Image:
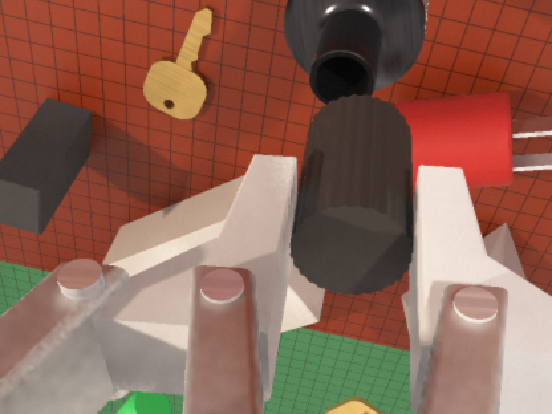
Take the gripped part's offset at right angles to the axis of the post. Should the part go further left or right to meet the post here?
left
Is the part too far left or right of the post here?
right
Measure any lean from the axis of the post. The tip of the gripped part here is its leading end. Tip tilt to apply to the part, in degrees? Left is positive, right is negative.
-3°
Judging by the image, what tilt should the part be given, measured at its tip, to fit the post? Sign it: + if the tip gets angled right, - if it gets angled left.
3°
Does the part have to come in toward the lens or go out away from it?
in
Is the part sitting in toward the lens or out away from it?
out
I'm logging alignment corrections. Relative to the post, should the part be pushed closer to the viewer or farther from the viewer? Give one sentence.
It should be pushed closer to the viewer.
